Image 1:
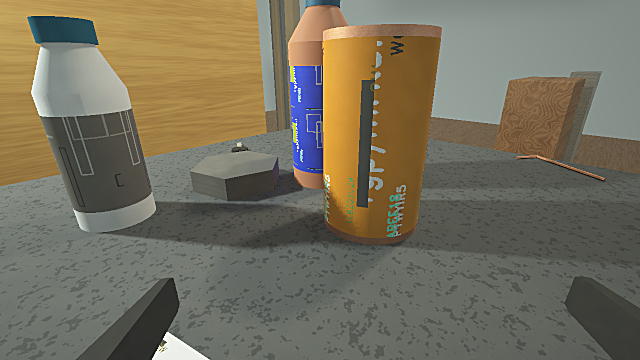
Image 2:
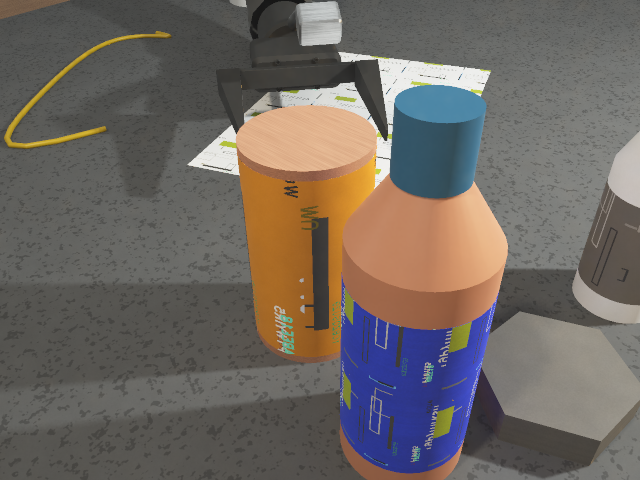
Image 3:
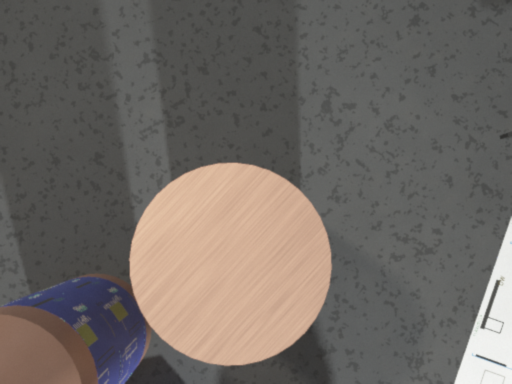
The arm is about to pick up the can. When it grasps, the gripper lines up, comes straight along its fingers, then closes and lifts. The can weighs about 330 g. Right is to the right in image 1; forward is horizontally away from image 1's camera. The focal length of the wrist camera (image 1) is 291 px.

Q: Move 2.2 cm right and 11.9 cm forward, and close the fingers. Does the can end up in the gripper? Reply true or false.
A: true

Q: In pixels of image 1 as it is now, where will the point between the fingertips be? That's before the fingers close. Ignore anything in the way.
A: (374, 155)

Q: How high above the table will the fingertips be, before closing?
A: 5.0 cm

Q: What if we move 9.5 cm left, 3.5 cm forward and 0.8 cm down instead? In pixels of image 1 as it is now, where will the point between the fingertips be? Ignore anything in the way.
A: (106, 242)

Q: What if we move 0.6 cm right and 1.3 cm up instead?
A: (397, 248)
